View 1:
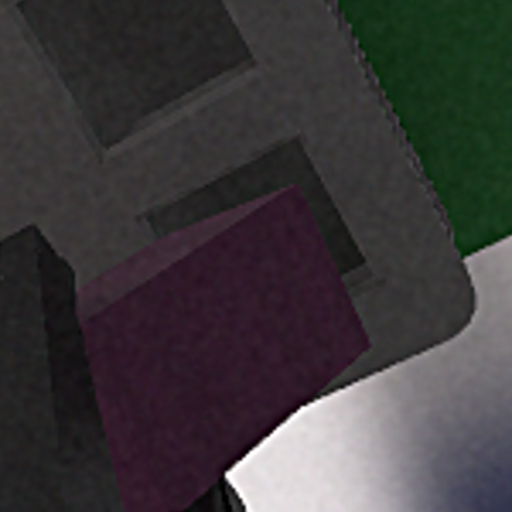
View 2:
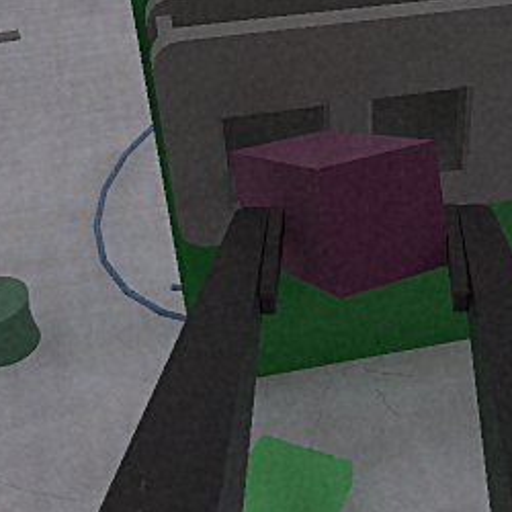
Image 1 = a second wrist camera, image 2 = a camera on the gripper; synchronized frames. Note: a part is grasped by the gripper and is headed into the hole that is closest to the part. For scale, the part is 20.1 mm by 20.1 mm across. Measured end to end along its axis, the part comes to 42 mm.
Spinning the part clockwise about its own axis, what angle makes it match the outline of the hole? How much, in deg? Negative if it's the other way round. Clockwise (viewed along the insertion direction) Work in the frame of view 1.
+0.3
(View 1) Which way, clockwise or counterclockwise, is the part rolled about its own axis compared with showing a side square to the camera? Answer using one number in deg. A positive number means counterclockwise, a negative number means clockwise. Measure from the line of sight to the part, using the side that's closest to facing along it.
-14.5
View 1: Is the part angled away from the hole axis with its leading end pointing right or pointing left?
Right
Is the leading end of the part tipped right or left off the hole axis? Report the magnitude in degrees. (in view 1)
29.5° right
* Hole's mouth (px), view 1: [259, 249]
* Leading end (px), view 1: [262, 289]
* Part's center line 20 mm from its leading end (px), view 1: [171, 356]
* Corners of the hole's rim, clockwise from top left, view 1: [144, 220], [297, 139], [375, 279], [224, 352]
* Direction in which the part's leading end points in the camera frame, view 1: [0.62, -0.41, 0.67]
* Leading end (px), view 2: [287, 191]
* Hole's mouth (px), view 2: [277, 158]
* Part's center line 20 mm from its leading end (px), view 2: [328, 202]
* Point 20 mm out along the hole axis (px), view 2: [295, 214]
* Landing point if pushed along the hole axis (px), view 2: [277, 158]
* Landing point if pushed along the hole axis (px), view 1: [260, 249]
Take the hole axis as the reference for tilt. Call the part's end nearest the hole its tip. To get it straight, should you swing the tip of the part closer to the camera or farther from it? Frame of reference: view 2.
closer
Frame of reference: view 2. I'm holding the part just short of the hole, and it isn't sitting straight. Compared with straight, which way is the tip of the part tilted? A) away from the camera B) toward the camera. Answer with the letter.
A
